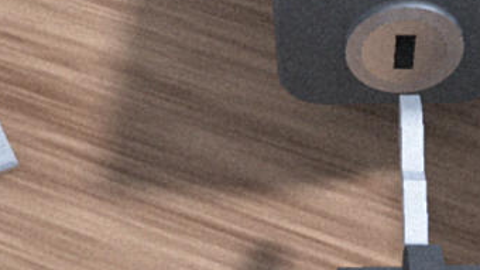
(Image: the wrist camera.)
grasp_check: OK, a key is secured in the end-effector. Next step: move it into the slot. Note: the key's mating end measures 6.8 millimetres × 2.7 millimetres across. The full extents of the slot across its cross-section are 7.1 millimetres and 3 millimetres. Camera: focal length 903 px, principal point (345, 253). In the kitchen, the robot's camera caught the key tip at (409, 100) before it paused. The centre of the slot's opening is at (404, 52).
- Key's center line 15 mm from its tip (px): (412, 183)
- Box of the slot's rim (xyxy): [393, 34, 416, 69]
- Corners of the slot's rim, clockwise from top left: (395, 34), (416, 34), (412, 69), (393, 69)
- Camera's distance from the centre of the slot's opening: 13.7 cm
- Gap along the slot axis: 10.5 mm
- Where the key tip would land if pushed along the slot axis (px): (404, 46)
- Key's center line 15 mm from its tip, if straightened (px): (415, 186)

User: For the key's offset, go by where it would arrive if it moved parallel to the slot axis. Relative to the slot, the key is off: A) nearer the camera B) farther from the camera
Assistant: A

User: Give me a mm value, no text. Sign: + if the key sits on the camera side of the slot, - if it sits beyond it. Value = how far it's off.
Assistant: 1.1

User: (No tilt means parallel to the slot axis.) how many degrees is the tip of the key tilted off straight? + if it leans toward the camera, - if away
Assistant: -3°

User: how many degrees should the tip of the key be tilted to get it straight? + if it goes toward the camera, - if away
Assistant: +3°

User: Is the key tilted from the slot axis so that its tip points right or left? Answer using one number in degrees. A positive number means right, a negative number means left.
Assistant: 1

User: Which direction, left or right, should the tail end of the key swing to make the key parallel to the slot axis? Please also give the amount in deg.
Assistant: Right, 1 deg
